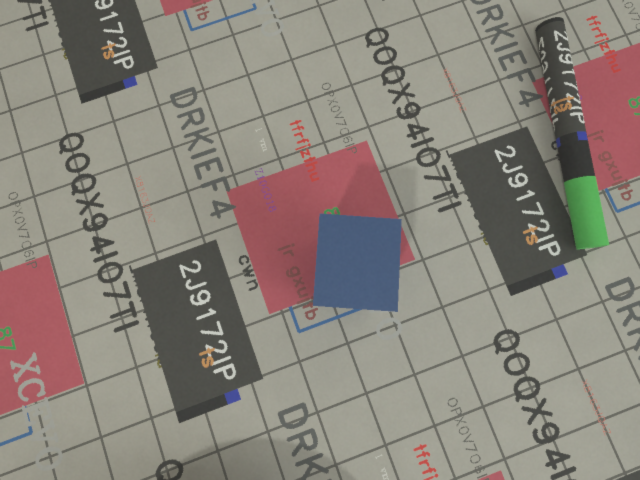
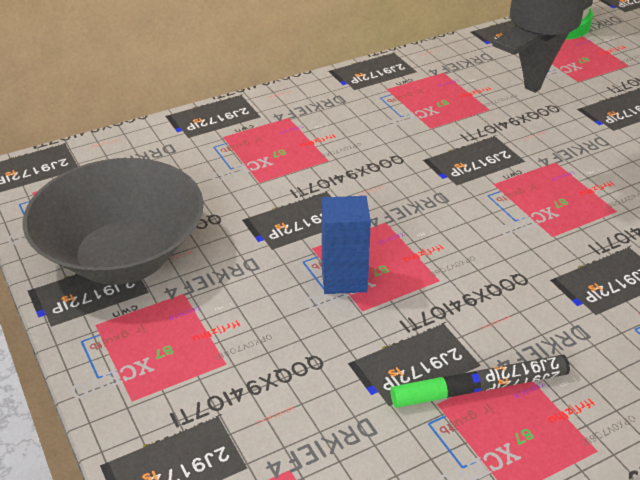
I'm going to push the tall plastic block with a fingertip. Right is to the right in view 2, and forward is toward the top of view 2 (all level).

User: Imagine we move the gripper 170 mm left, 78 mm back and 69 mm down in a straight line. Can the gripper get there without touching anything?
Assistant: Yes.
